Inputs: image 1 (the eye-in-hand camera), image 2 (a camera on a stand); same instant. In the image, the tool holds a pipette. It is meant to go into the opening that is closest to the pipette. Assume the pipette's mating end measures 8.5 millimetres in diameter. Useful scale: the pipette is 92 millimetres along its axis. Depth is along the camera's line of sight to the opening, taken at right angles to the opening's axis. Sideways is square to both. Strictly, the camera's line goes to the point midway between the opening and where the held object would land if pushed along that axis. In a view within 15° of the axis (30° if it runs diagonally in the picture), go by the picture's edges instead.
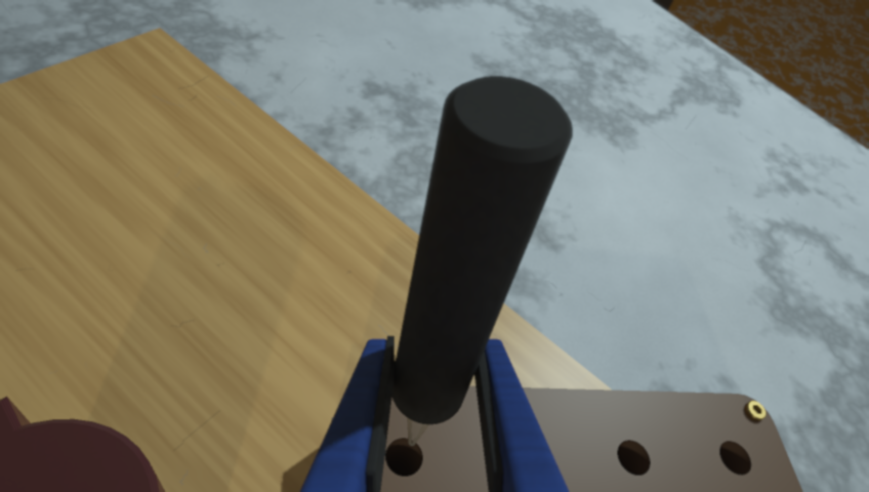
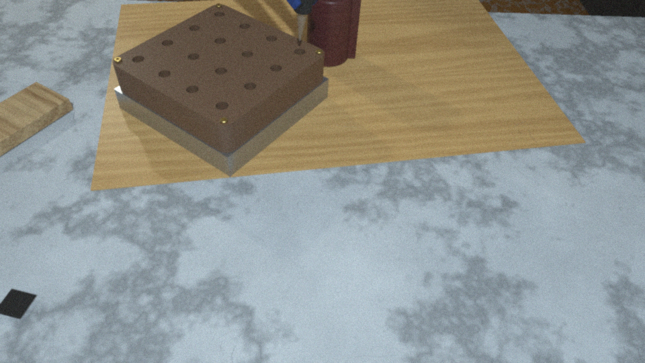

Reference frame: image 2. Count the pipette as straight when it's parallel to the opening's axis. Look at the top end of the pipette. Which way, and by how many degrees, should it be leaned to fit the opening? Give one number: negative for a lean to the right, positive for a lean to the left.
+4°

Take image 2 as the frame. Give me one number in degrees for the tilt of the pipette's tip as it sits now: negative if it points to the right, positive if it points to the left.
+4°

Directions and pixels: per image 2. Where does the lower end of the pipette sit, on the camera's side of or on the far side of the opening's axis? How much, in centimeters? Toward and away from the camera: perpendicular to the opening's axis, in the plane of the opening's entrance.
far side, 0.01 cm

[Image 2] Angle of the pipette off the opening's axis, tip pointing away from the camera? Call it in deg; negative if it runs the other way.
-1

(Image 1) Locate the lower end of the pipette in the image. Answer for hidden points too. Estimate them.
(412, 442)

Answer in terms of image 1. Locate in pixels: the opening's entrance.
(404, 456)

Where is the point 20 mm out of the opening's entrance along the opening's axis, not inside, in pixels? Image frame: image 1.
(419, 426)

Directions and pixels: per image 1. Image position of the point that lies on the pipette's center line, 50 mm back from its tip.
(447, 322)

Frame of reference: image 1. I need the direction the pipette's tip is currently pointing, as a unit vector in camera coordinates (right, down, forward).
[-0.14, 0.63, 0.76]

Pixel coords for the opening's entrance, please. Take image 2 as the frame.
(299, 51)

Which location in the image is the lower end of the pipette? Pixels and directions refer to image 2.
(299, 40)

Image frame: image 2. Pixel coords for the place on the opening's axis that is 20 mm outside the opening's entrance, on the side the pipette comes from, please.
(299, 29)

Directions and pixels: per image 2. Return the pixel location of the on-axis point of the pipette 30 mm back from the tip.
(302, 5)

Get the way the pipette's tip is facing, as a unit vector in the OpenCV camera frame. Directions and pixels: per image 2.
[-0.11, 0.69, 0.71]

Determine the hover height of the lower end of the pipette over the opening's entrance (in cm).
1.06 cm

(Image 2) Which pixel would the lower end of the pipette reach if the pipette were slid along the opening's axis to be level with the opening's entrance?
(299, 51)

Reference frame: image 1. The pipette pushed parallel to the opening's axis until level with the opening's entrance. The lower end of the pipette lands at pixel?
(404, 457)
